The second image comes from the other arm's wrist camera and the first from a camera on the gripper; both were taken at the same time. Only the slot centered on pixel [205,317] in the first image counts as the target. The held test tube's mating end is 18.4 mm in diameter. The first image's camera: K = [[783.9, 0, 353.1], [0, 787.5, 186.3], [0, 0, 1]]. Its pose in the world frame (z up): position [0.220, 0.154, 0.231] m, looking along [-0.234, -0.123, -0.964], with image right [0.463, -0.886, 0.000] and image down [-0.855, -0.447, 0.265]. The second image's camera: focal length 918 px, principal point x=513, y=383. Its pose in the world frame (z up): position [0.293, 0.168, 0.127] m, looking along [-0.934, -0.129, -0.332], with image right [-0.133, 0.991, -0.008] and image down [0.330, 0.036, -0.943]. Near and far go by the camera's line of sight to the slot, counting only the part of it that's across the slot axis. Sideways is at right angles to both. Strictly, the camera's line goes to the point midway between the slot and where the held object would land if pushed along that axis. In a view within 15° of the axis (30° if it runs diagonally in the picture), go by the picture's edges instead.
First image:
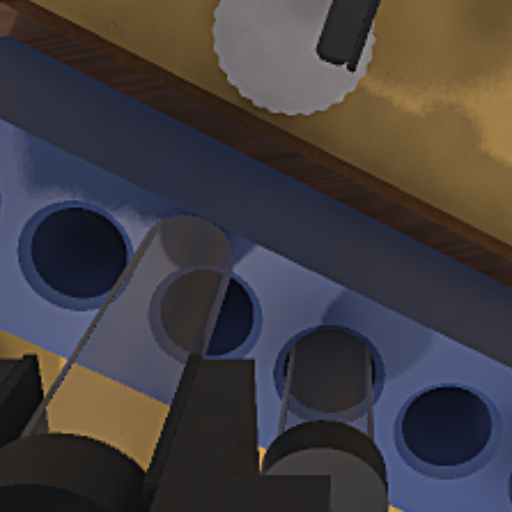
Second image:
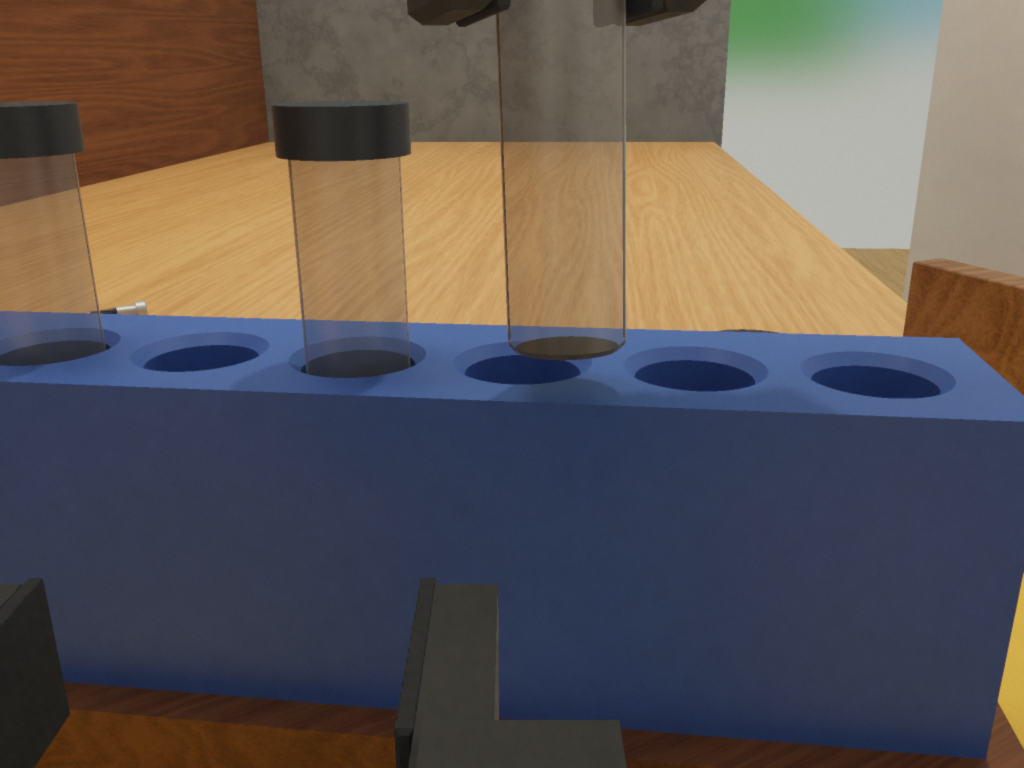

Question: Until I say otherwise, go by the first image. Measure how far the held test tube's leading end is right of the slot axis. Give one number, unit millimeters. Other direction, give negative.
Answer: -8.6

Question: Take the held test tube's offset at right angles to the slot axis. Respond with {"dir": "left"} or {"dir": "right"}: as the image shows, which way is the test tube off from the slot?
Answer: {"dir": "left"}

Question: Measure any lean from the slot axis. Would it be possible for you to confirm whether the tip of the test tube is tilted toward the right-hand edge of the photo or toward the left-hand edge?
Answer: It is tilted toward the left-hand edge.

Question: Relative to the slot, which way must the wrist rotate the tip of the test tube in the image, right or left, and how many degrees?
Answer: Right, 2 degrees

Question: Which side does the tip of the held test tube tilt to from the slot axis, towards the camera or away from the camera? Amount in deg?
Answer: Towards, 4°

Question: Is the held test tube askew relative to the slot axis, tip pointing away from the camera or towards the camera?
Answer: Towards

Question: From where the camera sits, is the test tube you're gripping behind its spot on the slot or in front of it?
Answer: In front

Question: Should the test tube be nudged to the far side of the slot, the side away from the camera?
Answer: Yes
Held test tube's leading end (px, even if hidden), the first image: x=188, y=256
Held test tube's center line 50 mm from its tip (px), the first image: x=116, y=410
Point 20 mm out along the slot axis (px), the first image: x=186, y=363
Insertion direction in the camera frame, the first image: [0.00, -0.26, 0.96]
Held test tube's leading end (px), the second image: x=566, y=347
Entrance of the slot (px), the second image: x=522, y=361
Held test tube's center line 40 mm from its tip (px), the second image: x=561, y=77
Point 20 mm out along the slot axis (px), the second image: x=521, y=247
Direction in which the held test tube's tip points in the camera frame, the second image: [0.03, 0.96, 0.26]
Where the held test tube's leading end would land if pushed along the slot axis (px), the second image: x=566, y=390
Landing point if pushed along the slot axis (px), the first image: x=195, y=244

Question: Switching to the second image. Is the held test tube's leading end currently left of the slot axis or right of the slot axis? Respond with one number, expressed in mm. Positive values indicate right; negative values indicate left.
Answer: +7.3

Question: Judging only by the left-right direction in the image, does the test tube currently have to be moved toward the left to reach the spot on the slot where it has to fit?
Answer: Yes

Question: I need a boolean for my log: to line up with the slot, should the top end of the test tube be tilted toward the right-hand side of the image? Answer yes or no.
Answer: yes

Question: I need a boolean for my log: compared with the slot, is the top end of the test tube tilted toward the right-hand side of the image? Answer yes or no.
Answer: no
